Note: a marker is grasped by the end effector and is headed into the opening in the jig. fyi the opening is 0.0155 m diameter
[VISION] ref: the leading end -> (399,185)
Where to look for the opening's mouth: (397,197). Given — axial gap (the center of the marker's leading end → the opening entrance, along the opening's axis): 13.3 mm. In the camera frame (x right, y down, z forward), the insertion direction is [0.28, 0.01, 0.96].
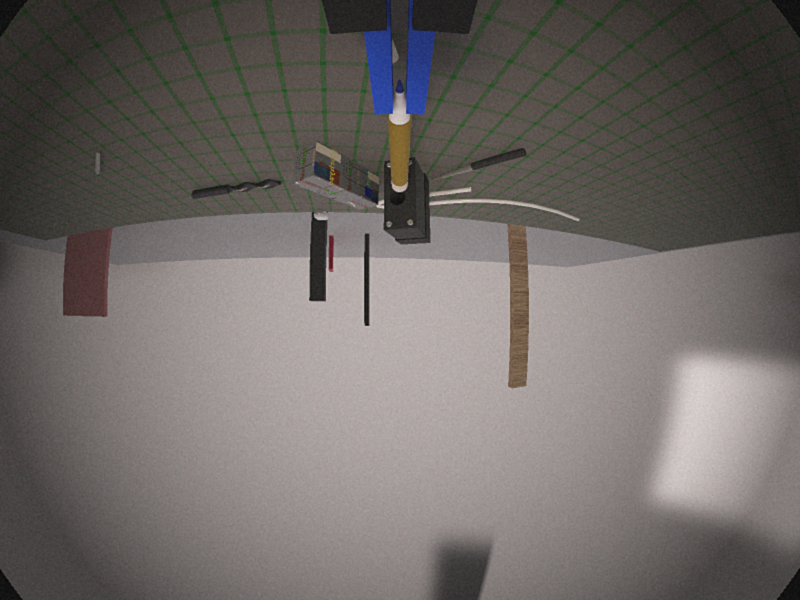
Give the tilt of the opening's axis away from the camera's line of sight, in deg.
26
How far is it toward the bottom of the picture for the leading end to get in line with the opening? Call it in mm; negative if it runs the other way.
6.9
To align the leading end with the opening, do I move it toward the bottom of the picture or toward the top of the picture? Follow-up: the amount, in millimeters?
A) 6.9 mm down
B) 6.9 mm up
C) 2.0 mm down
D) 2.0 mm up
A
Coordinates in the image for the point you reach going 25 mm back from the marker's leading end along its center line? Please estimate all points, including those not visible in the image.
(399,174)
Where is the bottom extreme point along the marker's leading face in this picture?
(399,191)
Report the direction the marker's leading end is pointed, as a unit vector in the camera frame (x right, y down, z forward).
[0.00, 0.00, 1.00]
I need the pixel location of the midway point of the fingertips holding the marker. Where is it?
(399,103)
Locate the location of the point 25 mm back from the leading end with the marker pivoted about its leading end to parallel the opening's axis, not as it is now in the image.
(391,174)
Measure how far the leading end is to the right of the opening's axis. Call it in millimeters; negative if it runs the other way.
6.0
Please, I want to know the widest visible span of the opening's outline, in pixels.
16
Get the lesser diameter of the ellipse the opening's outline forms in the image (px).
14
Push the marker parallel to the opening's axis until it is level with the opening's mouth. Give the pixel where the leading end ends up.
(403,190)
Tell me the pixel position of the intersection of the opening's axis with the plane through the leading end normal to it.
(393,192)
